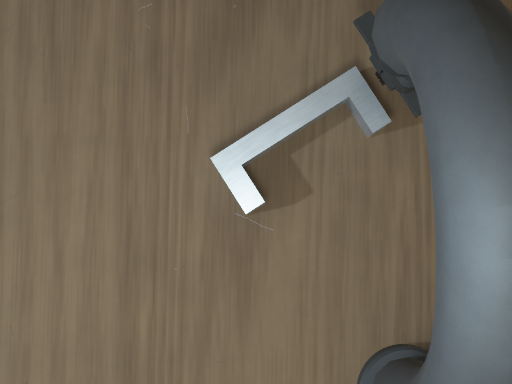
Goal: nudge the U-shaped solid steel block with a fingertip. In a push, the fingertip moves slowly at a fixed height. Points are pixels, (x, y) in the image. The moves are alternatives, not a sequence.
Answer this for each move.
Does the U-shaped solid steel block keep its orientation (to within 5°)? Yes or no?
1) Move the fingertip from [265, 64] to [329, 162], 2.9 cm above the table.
No
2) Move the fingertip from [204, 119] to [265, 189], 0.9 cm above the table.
No
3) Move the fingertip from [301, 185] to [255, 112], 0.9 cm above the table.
No
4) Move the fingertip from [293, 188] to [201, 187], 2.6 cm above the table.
No
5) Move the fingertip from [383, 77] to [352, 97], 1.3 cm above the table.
Yes
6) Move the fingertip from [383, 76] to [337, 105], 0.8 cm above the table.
Yes
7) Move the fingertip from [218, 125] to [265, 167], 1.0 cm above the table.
No
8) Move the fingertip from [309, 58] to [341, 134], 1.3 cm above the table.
No
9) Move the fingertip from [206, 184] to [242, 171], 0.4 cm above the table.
Yes
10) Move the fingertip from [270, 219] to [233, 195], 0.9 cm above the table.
No
